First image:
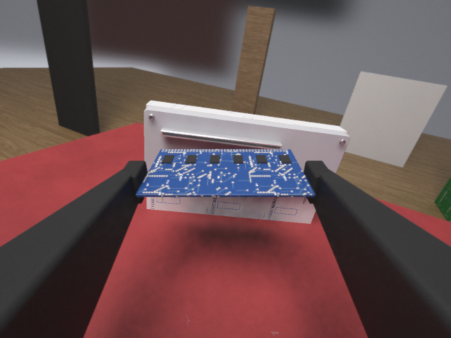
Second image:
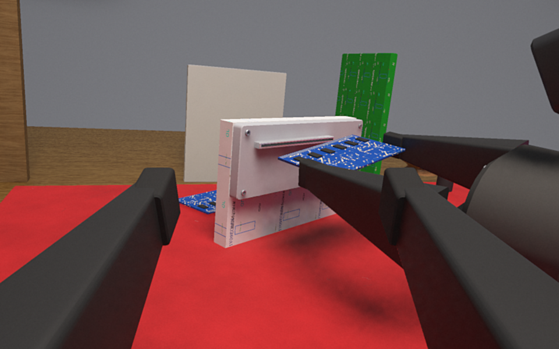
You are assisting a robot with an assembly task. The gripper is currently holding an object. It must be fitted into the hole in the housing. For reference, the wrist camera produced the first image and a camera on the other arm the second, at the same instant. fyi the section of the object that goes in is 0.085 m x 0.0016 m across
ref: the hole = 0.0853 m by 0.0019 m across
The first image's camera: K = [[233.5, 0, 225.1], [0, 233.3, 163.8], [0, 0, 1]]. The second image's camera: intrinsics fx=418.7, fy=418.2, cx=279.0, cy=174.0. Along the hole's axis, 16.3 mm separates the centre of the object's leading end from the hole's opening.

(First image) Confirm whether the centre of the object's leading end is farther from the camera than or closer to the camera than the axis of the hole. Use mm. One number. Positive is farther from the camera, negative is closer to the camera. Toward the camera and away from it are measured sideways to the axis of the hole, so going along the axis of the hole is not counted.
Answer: 0
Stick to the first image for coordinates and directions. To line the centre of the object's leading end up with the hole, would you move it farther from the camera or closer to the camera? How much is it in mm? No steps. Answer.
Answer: 0 mm
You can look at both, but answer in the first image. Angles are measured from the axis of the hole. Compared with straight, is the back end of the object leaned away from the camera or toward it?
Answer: Away from the camera
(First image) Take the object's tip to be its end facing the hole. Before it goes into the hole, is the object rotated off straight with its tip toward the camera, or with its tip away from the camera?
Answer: It's rotated with its tip toward the camera.
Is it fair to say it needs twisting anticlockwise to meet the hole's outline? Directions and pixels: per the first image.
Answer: No
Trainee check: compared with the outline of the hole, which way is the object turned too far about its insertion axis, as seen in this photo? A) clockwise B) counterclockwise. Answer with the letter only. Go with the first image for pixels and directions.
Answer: B
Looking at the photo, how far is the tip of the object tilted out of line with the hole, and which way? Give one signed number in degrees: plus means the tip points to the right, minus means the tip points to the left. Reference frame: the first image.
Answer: 2.4°
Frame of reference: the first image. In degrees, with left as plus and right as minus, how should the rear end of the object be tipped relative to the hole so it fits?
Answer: -2.4°
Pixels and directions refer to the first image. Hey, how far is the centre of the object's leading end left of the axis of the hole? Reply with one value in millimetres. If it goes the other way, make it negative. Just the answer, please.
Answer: -1
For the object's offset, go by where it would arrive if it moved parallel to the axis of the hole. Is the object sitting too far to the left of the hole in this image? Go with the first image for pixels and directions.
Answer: No
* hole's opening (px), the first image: (222, 140)
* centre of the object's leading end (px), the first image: (225, 150)
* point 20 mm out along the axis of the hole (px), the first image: (223, 152)
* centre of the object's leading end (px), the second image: (318, 145)
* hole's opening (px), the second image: (300, 142)
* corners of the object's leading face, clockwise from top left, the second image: (279, 156), (350, 134), (350, 136), (279, 158)
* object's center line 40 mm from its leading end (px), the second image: (361, 159)
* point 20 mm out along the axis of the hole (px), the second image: (320, 147)
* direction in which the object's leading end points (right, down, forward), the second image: [-0.70, -0.28, 0.66]
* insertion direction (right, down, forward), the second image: [-0.72, -0.23, 0.65]
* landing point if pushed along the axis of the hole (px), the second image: (301, 142)
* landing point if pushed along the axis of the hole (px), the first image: (224, 141)
